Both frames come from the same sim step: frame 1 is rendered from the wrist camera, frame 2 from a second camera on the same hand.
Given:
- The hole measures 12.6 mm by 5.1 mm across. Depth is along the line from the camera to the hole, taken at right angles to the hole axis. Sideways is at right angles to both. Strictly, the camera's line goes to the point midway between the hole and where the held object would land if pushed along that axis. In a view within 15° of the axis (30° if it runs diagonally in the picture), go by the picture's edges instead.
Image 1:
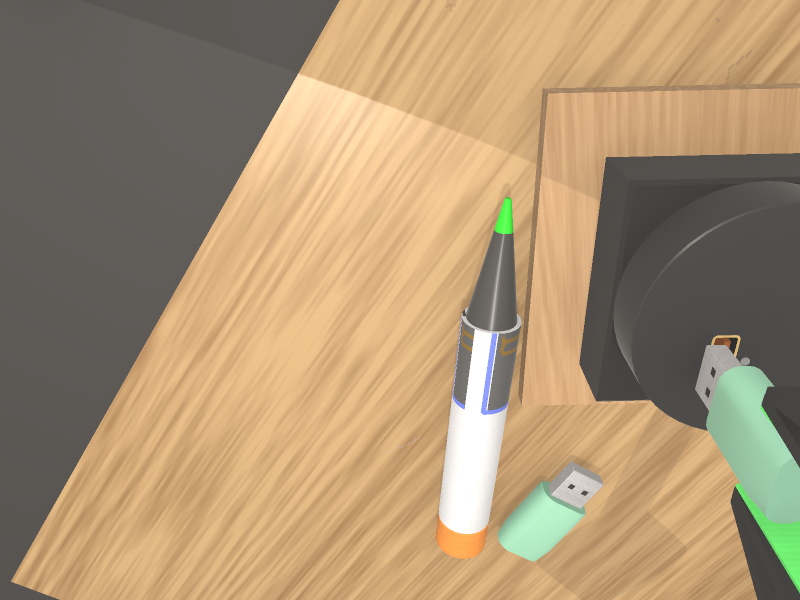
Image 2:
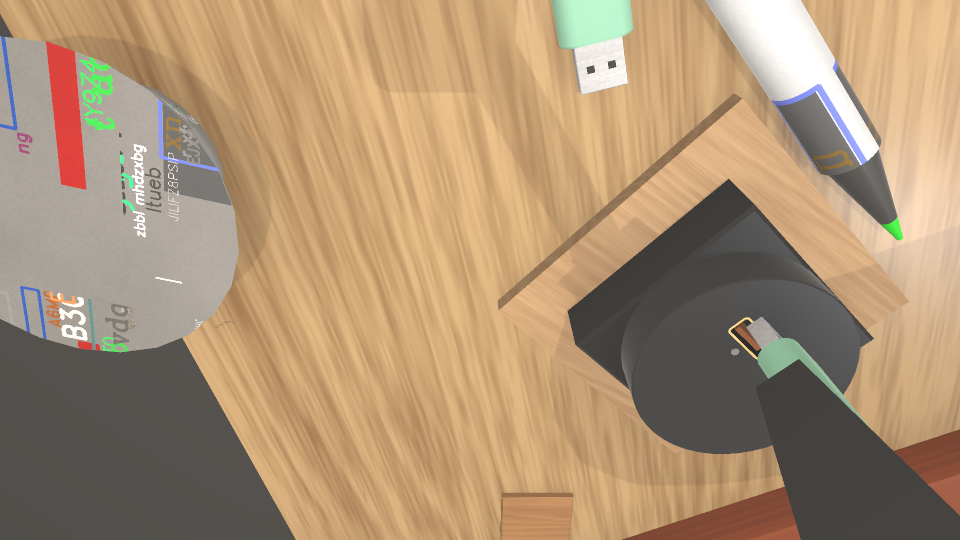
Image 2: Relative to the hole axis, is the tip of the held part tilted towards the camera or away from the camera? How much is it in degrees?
Away, 1 deg
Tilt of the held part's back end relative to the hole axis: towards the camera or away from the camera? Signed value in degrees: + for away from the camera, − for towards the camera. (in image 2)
-1
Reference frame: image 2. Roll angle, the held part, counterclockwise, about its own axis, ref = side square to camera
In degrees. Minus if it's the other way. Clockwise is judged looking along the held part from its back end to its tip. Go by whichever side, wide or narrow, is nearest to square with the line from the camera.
5
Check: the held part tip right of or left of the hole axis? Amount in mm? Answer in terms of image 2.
Right, 3.2 mm
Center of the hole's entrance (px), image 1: (720,361)
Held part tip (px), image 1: (710,367)
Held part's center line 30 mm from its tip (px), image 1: (776,460)
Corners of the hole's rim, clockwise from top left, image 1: (715,337), (738,337), (726,384), (704,384)
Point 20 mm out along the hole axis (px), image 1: (764,417)
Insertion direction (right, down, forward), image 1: [-0.02, -0.47, 0.88]
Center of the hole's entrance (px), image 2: (752,338)
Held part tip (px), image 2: (767,335)
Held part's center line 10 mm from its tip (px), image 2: (785,359)
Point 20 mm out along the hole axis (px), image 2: (787,391)
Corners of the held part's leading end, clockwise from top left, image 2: (745,326), (761,315), (788,344), (772,354)
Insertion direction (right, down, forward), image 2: [0.00, -0.50, 0.87]
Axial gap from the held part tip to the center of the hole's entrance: 2.1 mm
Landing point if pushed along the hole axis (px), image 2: (763,330)
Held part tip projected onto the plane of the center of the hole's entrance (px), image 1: (706,362)
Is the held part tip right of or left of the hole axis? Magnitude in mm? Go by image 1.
Left, 2.6 mm
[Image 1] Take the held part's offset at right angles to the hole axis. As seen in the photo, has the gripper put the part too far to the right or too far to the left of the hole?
It has put it too far to the left.
